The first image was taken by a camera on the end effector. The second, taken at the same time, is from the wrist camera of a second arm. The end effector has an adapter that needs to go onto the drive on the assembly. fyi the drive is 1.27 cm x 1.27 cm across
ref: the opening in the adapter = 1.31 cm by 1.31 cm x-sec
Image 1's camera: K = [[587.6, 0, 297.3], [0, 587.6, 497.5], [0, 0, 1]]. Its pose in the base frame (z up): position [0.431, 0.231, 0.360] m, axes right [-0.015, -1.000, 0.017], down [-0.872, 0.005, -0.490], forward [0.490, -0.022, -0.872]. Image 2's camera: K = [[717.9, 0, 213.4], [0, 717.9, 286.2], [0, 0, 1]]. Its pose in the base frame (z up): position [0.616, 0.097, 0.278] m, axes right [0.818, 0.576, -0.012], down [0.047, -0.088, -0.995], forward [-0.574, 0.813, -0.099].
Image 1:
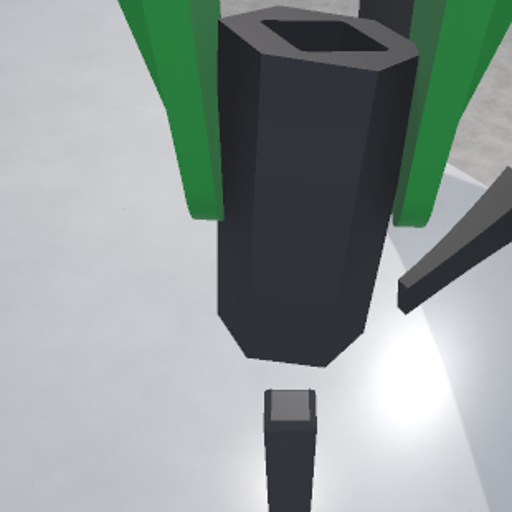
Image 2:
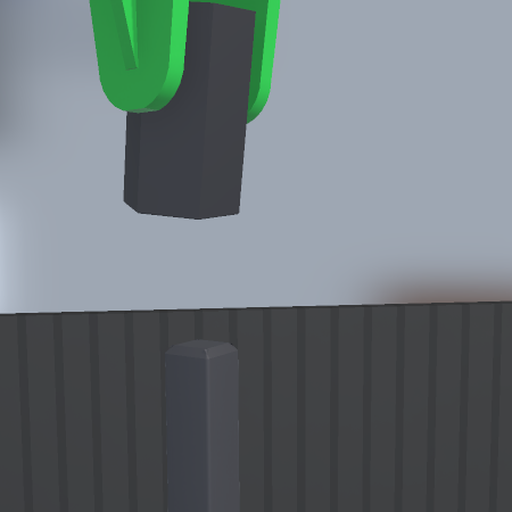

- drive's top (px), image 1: (290,405)
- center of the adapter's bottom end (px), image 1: (290,324)
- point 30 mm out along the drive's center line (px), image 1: (291,308)
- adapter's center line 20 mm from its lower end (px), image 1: (302,218)
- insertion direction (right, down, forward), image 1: [-0.02, 0.49, 0.87]
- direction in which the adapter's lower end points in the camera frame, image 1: [-0.11, 0.63, 0.77]
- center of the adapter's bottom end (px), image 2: (180,208)
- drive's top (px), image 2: (201,343)
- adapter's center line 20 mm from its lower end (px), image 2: (185,120)
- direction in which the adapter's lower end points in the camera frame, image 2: [-0.07, 0.96, 0.27]
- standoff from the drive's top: 31.4 mm
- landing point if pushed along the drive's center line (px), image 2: (182,341)
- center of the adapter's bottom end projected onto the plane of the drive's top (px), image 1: (289,424)
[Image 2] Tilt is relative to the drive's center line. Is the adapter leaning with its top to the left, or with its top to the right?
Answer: Top to the right
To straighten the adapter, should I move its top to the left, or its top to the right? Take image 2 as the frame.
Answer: Top to the left
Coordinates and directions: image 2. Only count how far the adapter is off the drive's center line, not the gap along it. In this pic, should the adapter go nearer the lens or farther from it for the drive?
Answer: Nearer
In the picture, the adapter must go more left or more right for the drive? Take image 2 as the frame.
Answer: More right
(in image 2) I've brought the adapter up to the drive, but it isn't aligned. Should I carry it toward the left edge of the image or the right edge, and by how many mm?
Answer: The right edge, 4.4 mm
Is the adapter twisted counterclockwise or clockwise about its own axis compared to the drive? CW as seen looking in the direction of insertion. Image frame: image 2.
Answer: counterclockwise
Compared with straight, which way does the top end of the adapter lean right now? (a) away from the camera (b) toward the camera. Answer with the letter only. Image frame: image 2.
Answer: b
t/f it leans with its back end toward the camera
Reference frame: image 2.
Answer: true
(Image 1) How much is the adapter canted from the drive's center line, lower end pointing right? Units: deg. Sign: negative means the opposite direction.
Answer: -5
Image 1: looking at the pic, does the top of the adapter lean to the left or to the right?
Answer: right
